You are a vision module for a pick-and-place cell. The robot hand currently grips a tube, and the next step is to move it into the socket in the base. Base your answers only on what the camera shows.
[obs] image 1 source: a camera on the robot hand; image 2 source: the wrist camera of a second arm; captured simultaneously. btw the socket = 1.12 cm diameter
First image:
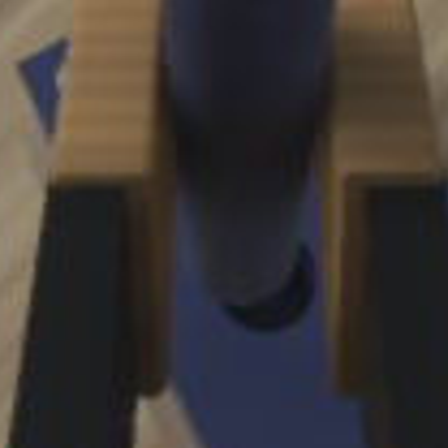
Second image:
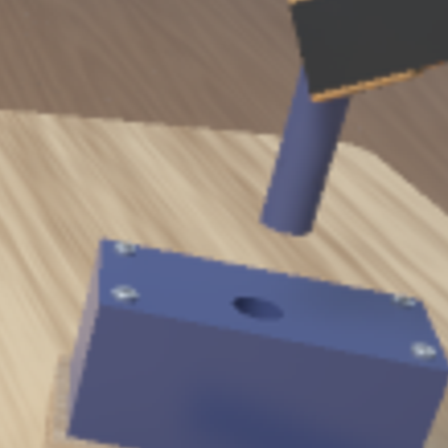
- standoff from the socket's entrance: 21 mm
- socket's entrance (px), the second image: (258, 308)
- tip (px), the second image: (285, 225)
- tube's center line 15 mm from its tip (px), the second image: (305, 156)
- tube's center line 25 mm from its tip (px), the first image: (242, 166)
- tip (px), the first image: (240, 245)
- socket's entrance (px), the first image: (265, 276)
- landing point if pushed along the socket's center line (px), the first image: (241, 289)
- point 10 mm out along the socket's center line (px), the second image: (270, 266)

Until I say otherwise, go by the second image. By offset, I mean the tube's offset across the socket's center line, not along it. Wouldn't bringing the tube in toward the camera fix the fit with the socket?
No

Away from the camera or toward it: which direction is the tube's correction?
Away from the camera.

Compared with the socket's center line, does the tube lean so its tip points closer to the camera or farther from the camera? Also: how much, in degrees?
1.2 deg closer
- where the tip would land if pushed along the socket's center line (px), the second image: (258, 313)
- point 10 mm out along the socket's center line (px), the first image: (266, 255)
